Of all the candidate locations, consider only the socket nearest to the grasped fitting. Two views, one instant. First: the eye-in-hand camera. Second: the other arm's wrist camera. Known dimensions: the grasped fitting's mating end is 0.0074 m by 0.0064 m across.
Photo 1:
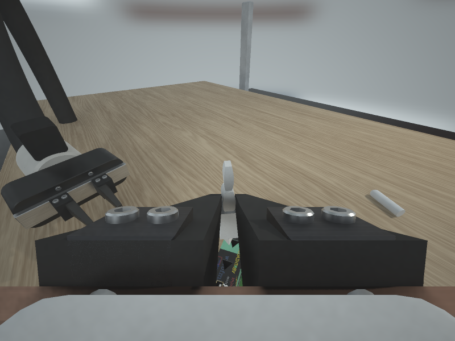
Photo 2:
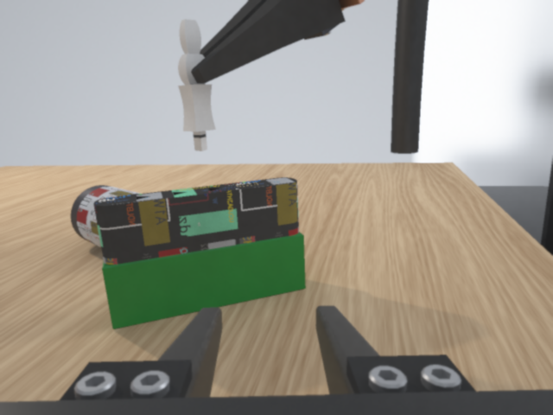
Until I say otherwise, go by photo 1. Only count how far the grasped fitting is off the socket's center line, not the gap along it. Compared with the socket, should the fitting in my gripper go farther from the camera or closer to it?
It should go closer to the camera.

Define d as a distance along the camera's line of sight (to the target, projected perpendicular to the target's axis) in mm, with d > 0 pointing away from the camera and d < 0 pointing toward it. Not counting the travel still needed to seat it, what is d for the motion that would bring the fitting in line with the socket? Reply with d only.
-4.9

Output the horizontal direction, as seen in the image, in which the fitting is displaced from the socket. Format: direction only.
right

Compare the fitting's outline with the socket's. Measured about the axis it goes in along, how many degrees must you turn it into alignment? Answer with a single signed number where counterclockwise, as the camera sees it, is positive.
-25.3 degrees

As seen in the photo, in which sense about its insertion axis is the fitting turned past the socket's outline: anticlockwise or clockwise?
anticlockwise

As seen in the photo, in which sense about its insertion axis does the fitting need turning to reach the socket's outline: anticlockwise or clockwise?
clockwise
